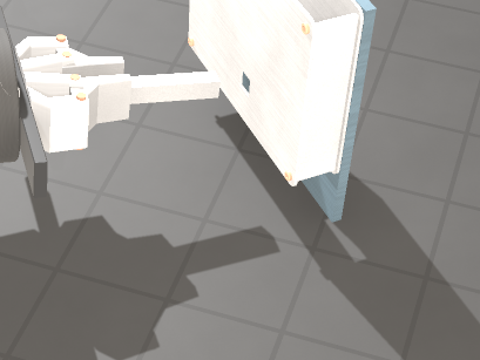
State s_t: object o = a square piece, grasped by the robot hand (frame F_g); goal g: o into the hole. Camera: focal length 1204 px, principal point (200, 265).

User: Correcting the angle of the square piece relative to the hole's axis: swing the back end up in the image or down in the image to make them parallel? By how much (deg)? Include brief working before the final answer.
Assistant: Tip at (216, 84)
30 mm back along its center line: (158, 88)
If it were straight, that would be at (161, 99)
The difference has a component of 11.2 px up in the image
At about 2.07 px/mm, that's 11.2 / 2.07 = 5.4 mm
Its back end leans asin(5.4 / 30) = 10° that way, so its tip points down in the image
Final answer: 10° down
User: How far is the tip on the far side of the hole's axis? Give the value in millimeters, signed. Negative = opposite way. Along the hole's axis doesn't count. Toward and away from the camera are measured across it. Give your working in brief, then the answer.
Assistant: Tip at (216, 84), hole at (244, 82)
Gap along the axis ≈ 16.0 mm
Pushed straight in, it lands at (245, 76)
Its miss has a component of 2.6 px closer to the camera
Scale that way ≈ 0.75 px/mm
Offset = 2.6 / 0.75 = 3.5 mm
Final answer: -3.5
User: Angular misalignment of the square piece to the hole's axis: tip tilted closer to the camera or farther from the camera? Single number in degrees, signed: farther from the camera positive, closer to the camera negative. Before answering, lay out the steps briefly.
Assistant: If it were straight, the square piece would be seen about 69° from end-on
It's seen about 73° from end-on
Its back end leans 73 - 69 = 4° farther from the camera, so its tip points closer to the camera
Final answer: -4
